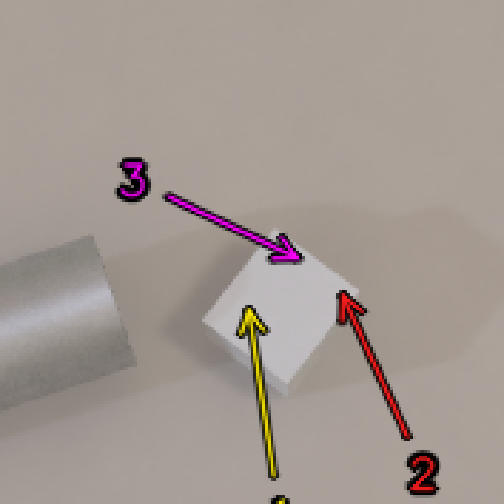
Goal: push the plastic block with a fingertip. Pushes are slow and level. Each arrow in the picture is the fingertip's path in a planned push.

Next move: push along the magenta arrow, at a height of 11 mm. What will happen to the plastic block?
It slides, and turns clockwise by about 35° (seen from above).
